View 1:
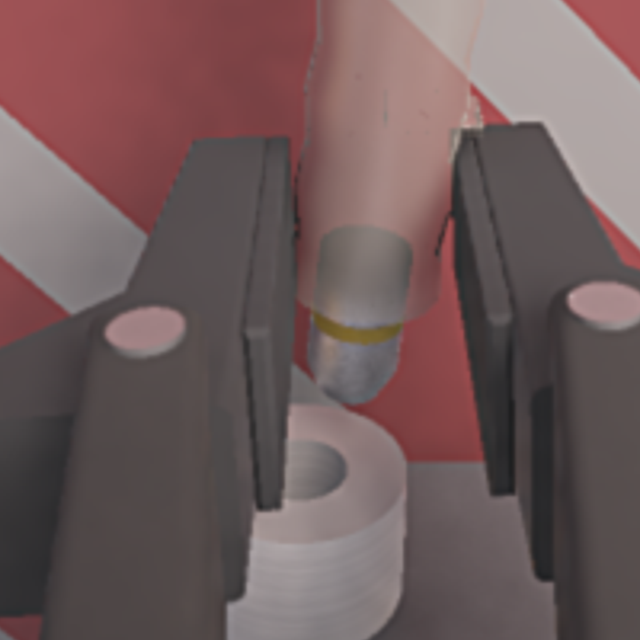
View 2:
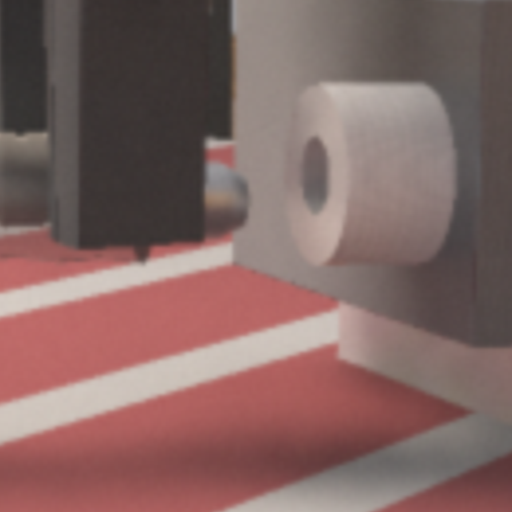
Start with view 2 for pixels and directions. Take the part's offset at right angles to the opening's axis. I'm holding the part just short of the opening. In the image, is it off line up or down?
down
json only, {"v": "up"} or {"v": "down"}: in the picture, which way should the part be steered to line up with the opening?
{"v": "up"}
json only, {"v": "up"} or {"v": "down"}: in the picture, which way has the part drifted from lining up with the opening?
{"v": "down"}
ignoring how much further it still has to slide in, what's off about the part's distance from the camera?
it's too far
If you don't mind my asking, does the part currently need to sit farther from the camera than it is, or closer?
closer
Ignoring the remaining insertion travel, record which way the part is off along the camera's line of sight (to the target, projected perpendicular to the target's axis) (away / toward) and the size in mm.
Away, 4.3 mm
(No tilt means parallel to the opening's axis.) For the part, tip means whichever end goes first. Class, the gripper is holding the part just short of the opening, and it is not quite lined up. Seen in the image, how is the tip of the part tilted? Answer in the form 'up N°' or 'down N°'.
down 2°
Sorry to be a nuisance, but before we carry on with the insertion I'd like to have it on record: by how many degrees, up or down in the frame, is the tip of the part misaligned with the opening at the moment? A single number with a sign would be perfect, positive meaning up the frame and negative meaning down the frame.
-2°
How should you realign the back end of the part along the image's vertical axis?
Tilt it down
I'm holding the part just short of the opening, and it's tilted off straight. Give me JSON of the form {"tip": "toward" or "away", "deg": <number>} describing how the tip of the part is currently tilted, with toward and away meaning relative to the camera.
{"tip": "toward", "deg": 5}
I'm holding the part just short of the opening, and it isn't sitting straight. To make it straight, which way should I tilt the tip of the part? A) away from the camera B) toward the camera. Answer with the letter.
A
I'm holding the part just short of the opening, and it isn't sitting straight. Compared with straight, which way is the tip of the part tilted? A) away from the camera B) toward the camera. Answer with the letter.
B
